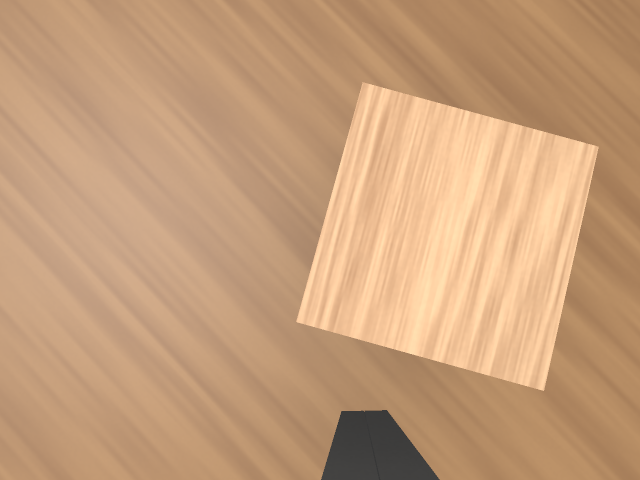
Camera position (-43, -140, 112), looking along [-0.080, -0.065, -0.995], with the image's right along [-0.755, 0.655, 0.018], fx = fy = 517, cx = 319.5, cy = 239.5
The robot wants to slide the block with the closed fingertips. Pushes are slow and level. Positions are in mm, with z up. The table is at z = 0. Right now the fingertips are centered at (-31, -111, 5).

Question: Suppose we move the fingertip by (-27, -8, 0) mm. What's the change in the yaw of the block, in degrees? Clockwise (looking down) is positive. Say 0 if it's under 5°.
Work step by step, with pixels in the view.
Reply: The push goes from (363, 439) to (435, 319).
In the view, it goes mostly up.
The center of mass is at (425, 243). Projected to the push's height, it's at (412, 248).
The push's line passes right of the center of mass.
Pushing up, right of the center of mass, turns it counterclockwise.
Answer: -20
